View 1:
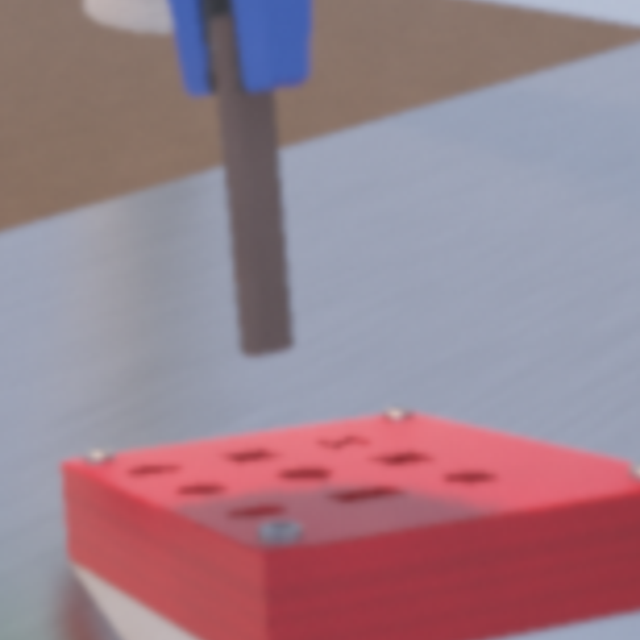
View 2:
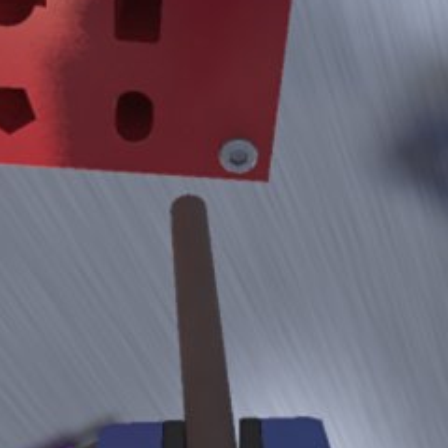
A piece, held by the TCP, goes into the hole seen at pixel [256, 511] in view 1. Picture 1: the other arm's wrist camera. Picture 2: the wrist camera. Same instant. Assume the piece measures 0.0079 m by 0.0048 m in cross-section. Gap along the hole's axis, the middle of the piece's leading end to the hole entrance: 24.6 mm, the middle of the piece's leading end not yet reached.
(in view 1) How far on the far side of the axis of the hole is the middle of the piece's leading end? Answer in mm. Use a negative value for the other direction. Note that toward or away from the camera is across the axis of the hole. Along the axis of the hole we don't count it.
-9
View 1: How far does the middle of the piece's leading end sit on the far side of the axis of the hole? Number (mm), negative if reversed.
-9
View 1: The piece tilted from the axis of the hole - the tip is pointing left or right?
right
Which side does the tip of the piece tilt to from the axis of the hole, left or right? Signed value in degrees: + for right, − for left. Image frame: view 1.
1.7
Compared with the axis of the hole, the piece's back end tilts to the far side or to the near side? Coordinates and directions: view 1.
near side
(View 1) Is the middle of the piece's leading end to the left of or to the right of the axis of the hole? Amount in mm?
right, 3 mm
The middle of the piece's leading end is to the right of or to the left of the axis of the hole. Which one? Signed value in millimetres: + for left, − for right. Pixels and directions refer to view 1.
-3
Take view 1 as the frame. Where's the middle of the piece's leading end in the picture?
(267, 351)
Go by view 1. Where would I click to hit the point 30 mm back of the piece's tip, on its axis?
(249, 131)
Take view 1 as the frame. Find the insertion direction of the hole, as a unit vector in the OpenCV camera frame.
[0.08, 0.98, 0.20]
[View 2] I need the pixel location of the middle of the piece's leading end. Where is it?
(188, 215)
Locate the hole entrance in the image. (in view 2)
(133, 118)
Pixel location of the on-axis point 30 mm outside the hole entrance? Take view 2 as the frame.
(114, 224)
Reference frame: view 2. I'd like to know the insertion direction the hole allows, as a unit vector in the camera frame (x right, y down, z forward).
[-0.01, -0.50, 0.87]
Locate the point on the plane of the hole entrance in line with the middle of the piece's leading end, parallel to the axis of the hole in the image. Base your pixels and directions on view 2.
(192, 130)
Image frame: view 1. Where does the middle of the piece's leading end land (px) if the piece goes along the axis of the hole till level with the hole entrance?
(276, 524)
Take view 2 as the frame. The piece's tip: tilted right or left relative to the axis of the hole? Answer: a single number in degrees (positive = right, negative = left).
-5.4
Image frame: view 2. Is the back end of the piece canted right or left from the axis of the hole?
right
